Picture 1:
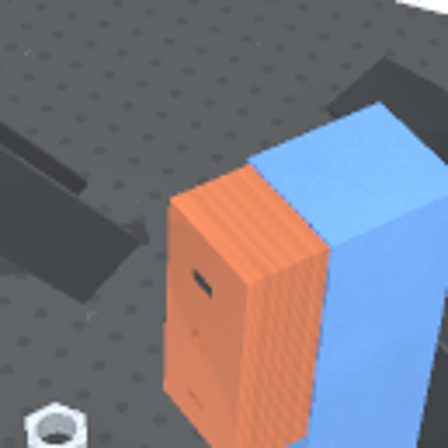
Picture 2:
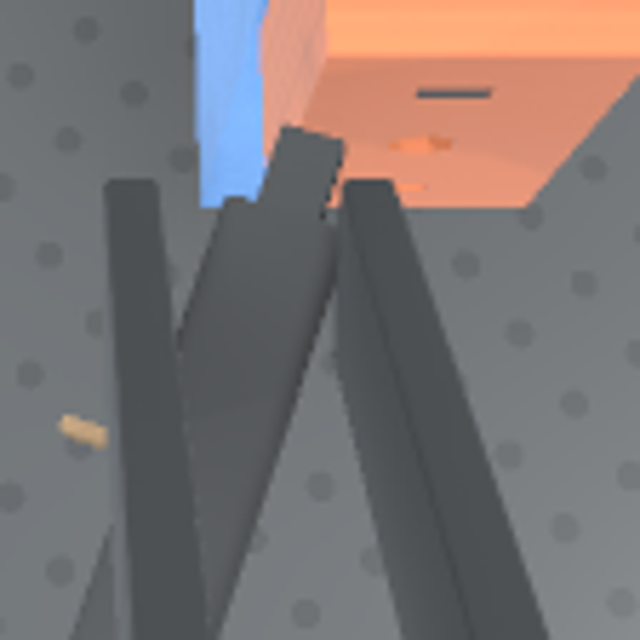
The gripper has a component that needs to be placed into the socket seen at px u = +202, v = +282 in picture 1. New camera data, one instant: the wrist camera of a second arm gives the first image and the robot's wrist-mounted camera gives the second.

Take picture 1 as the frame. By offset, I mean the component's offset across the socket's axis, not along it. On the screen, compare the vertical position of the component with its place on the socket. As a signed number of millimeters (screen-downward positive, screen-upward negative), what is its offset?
-10.7 mm
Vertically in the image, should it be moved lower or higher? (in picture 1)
Lower
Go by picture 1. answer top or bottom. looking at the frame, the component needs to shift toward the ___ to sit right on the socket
bottom
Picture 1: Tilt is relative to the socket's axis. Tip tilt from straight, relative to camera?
12° toward the camera.
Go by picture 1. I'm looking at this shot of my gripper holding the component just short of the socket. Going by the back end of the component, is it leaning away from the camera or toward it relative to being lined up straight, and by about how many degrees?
Away from the camera, 12°
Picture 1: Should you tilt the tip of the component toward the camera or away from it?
away
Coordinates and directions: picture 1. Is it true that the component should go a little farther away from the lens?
No
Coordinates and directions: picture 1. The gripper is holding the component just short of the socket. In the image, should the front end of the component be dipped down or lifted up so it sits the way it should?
up
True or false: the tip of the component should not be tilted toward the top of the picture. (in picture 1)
False
